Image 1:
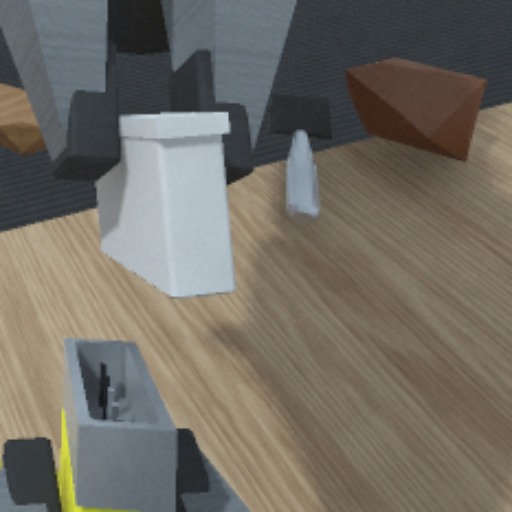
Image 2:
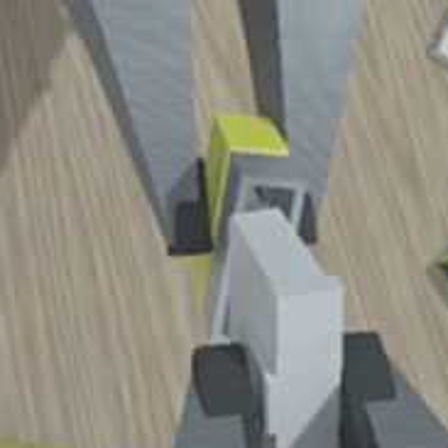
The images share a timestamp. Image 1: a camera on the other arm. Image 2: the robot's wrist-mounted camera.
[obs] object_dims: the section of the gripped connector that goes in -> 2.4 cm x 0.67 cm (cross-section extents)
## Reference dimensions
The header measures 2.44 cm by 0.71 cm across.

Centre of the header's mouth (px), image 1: (111, 376)
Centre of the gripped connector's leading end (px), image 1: (159, 270)
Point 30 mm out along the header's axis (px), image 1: (118, 124)
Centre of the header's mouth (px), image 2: (257, 263)
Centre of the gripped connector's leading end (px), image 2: (253, 295)
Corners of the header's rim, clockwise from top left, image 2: (249, 184), (296, 188), (266, 338), (220, 336)
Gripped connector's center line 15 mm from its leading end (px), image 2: (299, 382)
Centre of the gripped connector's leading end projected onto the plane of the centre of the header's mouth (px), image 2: (232, 236)
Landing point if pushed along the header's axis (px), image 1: (156, 392)
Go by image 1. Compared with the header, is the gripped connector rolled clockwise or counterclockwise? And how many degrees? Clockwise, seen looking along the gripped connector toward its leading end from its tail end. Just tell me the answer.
Counterclockwise, 11°
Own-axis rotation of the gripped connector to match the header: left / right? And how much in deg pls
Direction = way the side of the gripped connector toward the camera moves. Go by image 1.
Left, 11°
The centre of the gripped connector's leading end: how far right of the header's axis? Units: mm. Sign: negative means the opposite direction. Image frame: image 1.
5.1
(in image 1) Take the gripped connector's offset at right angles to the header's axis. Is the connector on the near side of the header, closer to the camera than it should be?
Yes
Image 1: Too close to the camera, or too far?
Too close.
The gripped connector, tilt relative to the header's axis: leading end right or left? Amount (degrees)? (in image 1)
Right, 6°
